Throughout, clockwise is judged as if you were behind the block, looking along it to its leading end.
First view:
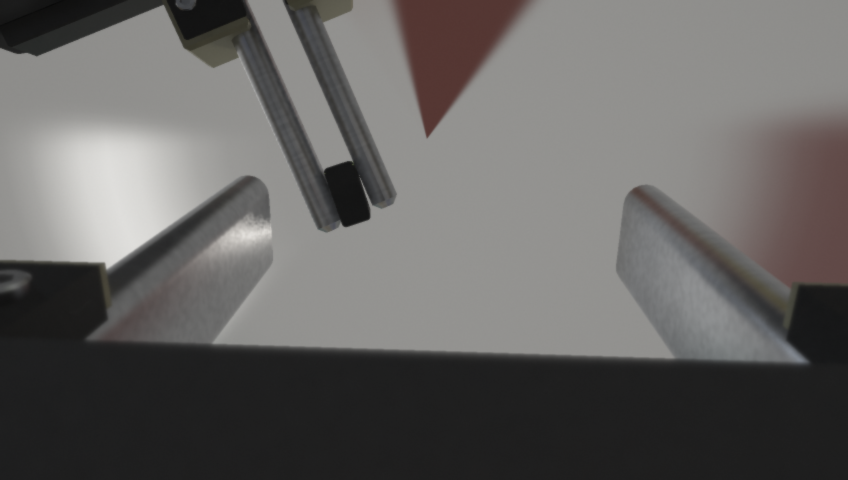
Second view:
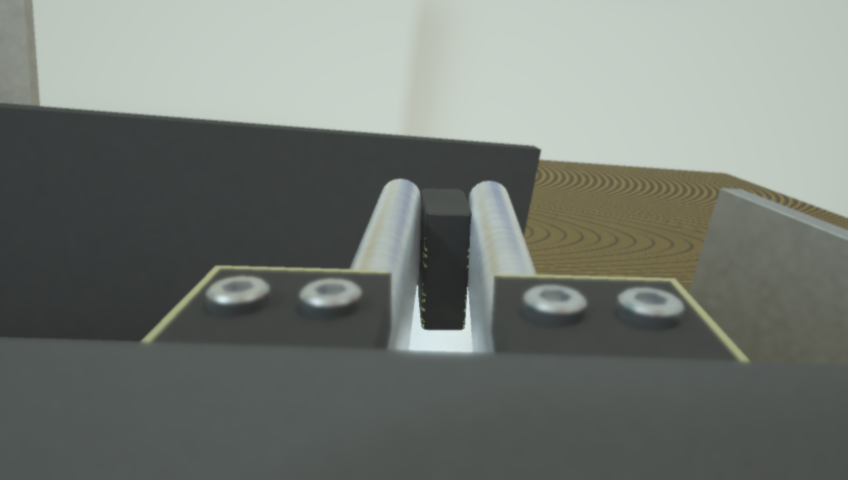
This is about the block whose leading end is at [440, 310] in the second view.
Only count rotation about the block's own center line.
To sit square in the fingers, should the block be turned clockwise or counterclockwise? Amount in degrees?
5° clockwise
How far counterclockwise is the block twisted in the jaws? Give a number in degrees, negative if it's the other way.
5
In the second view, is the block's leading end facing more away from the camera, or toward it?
Away
